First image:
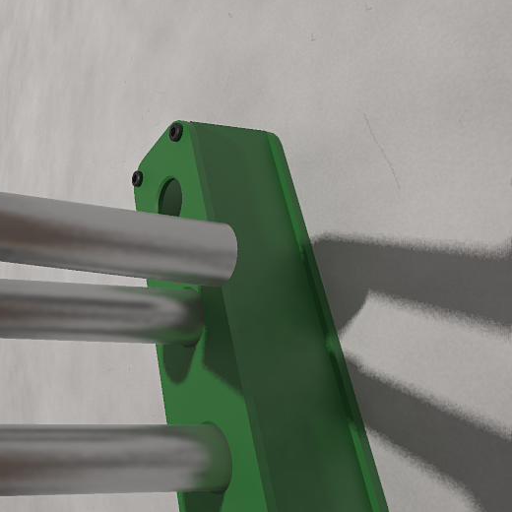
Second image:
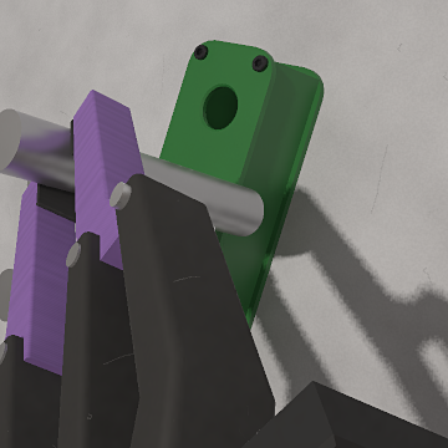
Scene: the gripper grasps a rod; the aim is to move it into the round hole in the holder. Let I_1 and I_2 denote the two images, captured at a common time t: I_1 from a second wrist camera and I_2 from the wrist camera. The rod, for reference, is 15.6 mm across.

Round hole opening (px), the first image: (167, 203)
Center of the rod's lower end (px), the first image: (218, 254)
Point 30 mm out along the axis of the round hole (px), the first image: (76, 194)
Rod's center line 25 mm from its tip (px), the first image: (120, 242)
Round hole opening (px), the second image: (218, 107)
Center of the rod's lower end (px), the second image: (243, 212)
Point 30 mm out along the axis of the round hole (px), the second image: (159, 88)
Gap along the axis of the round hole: 6.2 mm
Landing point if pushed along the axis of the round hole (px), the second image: (255, 214)
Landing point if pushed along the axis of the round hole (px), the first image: (241, 256)
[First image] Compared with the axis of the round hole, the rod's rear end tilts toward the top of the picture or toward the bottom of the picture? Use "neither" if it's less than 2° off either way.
Up
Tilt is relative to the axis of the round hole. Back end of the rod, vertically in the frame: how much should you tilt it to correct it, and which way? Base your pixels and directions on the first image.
3°, down
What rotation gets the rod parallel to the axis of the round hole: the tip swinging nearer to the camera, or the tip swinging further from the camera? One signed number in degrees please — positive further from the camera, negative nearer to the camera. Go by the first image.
2
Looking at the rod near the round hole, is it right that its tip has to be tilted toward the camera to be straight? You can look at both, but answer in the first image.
No
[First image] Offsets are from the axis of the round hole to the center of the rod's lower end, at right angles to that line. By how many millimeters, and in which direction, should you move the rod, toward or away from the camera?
39.3 mm away from the camera
